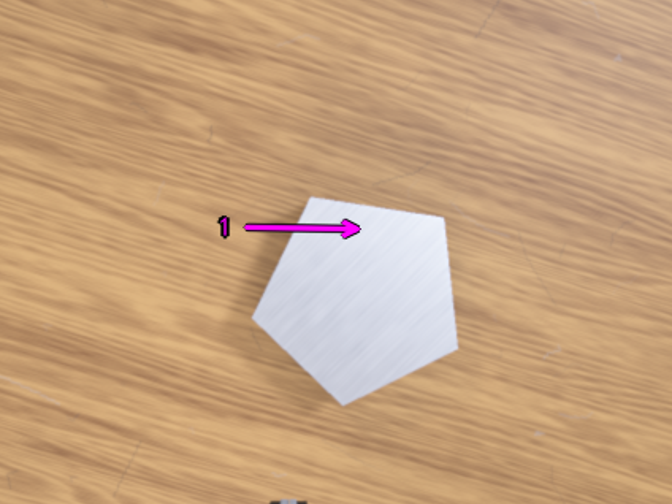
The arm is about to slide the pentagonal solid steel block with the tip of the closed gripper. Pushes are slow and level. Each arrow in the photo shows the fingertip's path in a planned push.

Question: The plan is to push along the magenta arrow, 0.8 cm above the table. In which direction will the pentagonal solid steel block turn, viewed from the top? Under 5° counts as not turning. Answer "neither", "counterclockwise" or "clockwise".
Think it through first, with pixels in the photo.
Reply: The push goes from [247, 227] to [356, 229].
In the photo, it goes mostly right.
The center of mass is at [358, 297].
The push's line passes above the center of mass.
Pushing right, above the center of mass, turns it clockwise.
Answer: clockwise
